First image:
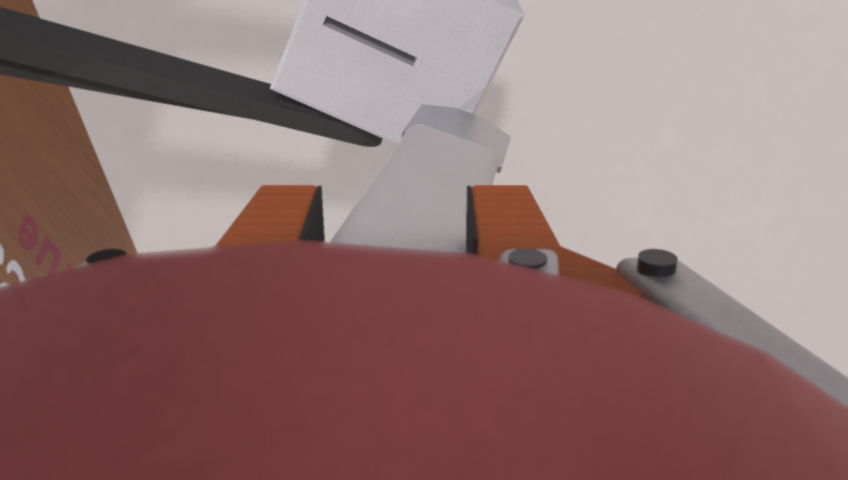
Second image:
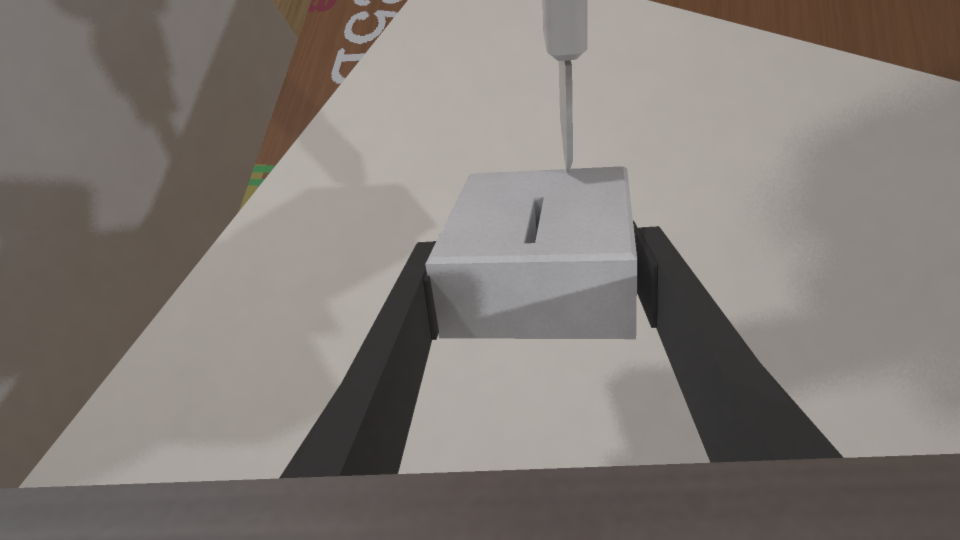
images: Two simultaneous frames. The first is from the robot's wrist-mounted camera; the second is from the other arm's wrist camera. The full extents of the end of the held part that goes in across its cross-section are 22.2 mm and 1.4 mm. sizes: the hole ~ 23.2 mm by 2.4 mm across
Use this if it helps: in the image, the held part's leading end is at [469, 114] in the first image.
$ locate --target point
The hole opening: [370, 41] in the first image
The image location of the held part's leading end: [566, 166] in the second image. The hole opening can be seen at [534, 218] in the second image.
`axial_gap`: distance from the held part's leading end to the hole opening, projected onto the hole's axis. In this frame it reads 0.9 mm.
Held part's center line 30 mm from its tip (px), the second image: [564, 49]
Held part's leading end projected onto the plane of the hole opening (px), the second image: [566, 169]
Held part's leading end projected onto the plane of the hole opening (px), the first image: [469, 113]

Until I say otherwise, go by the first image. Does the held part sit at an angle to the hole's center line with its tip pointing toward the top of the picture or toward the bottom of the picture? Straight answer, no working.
Down

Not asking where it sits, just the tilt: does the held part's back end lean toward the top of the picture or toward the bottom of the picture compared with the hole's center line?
Up

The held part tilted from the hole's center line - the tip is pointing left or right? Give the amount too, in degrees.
Right, 9 degrees

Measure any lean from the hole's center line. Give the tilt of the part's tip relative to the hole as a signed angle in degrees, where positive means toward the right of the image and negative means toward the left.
+9°

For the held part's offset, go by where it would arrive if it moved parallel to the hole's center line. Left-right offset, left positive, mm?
-23.7 mm
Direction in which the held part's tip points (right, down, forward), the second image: [0.10, 0.78, 0.62]
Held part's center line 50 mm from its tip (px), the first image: [436, 183]
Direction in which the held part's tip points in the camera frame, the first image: [0.17, -0.40, 0.90]

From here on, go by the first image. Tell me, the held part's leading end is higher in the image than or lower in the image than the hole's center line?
Lower

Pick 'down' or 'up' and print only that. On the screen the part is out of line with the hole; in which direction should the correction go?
up

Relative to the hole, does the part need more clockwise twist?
Yes.

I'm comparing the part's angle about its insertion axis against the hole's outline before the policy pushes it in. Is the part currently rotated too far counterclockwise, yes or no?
Yes.
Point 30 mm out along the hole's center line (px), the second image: [523, 79]
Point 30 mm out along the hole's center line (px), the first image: [358, 74]

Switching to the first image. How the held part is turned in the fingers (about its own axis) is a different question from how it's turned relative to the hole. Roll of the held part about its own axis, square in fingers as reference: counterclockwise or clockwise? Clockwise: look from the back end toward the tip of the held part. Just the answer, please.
Clockwise
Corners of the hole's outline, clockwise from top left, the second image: [533, 197], [544, 197], [535, 243], [523, 243]

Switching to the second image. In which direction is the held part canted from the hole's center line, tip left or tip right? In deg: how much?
Left, 1 degree

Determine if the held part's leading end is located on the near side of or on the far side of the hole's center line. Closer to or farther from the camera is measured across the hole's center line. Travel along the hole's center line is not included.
Far side
